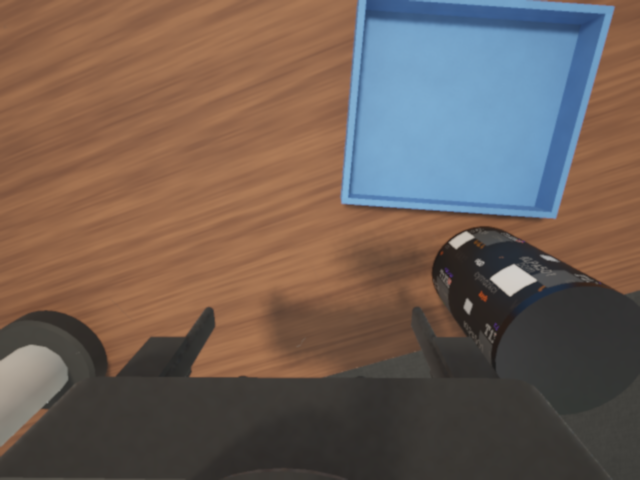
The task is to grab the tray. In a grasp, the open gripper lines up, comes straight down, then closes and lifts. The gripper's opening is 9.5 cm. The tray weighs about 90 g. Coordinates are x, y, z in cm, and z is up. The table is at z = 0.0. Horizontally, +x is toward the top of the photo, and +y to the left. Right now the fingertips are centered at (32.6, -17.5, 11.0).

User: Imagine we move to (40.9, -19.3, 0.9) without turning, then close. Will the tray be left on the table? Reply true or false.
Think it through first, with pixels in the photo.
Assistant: Open fingertips: (276, 138) and (412, 136)
Their height above the table: 0.9 cm
Way in: clear.
The fingers overlap it by 1.5 cm from their tips.
Width at the pads: 0.3 cm
Once gripped, the pads press on it head-on.
Weight: about 90 g
Center of mass: (456, 114), 7.5 cm horizontally from the middle of where it's gripped
The pads can hold that.
Answer: false
